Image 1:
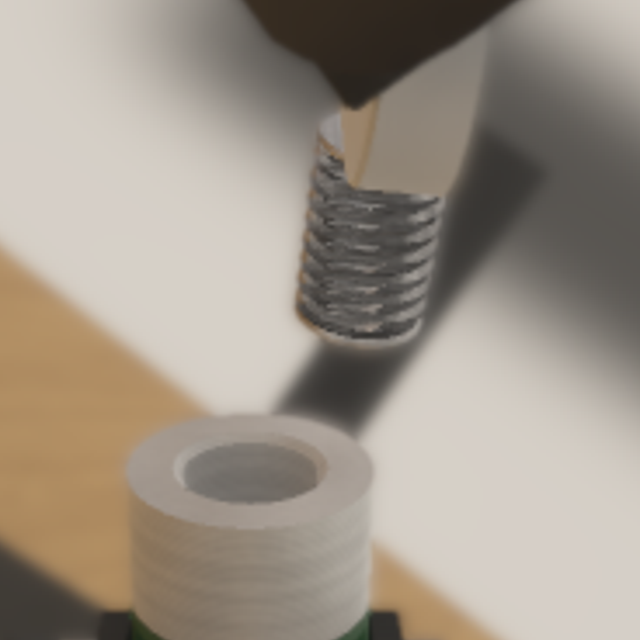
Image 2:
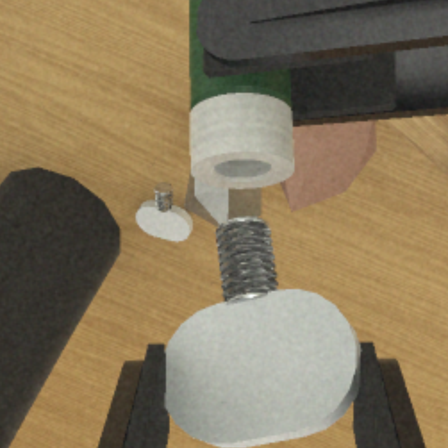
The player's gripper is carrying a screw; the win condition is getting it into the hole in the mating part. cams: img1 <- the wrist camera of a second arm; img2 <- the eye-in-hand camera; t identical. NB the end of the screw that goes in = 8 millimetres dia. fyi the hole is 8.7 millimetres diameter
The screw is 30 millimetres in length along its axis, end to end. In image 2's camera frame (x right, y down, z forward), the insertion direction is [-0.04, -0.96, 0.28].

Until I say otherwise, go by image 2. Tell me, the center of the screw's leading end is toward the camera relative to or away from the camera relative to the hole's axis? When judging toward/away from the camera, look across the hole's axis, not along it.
Toward

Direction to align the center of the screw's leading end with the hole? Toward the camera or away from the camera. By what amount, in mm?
Away, 6 mm

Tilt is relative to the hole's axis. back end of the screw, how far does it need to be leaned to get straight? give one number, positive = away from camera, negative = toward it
+8°

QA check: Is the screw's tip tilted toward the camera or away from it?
The tip is tilted 8° away from the camera.

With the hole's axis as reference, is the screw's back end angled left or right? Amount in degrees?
Right, 5°

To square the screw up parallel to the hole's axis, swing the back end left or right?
Left

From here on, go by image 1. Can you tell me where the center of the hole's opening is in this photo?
(250, 466)

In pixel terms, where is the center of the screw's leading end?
(356, 317)

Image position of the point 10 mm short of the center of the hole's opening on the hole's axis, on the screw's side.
(250, 320)

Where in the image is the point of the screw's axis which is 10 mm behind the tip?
(380, 162)

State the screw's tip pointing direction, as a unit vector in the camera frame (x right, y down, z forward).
[-0.10, 0.83, 0.56]

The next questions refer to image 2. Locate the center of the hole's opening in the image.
(242, 171)

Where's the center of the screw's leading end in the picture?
(242, 227)

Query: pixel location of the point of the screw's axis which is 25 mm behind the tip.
(265, 403)

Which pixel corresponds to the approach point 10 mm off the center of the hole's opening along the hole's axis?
(244, 234)

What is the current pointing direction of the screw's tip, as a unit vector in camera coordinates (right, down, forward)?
[-0.13, -0.91, 0.40]

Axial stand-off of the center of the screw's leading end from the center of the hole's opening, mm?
11 mm

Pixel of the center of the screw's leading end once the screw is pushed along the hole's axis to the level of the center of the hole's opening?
(240, 155)

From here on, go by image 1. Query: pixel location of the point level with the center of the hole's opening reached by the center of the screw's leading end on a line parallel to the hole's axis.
(351, 479)
